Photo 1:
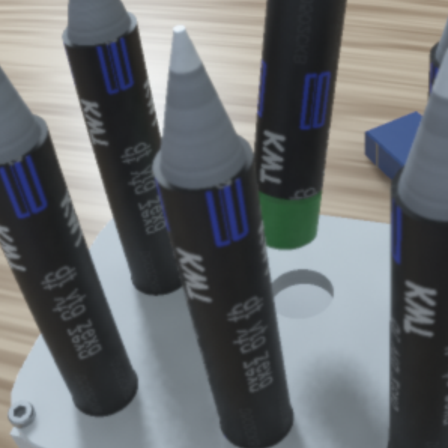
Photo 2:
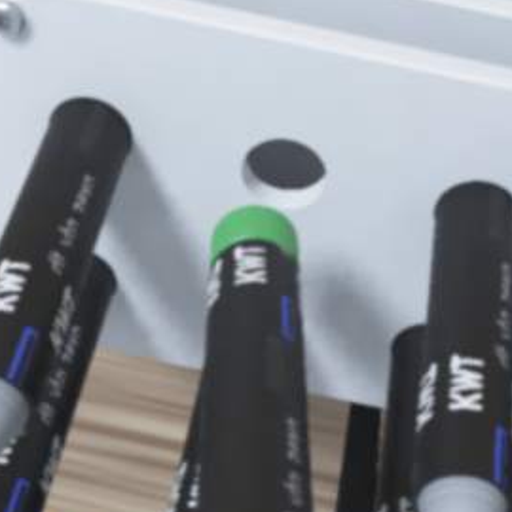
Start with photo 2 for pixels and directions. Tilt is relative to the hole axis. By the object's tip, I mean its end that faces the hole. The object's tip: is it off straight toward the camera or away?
Away, by 13.2°.

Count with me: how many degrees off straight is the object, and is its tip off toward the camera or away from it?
13.2 degrees, away from the camera.

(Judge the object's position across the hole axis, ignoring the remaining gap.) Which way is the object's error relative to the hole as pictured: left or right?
Left

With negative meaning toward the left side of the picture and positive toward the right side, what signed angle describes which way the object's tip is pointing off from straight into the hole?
-5.9°
